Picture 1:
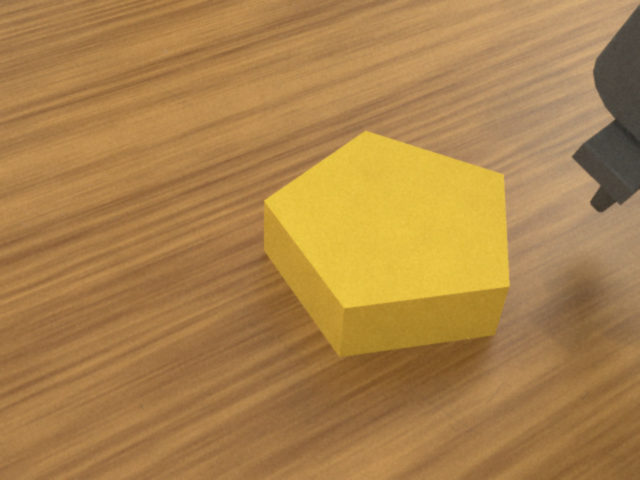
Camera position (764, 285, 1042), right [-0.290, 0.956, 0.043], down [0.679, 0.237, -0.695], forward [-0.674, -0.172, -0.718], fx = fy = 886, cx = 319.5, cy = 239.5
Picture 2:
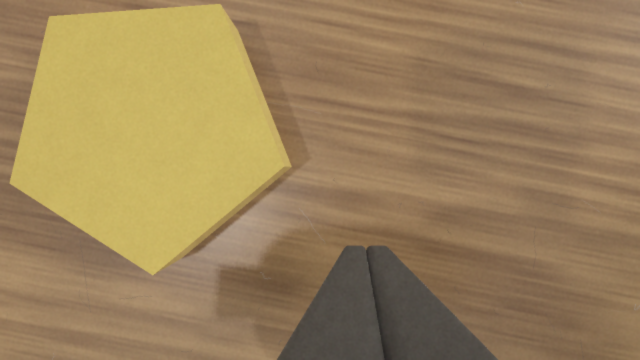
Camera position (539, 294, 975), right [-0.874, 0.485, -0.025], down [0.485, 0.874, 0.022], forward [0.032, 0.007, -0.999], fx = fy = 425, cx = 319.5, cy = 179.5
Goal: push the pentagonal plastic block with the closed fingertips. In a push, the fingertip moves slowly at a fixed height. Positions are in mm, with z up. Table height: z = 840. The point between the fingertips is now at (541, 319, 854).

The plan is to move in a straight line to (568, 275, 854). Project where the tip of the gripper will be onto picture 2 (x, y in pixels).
(209, 161)

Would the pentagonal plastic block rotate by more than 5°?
No.
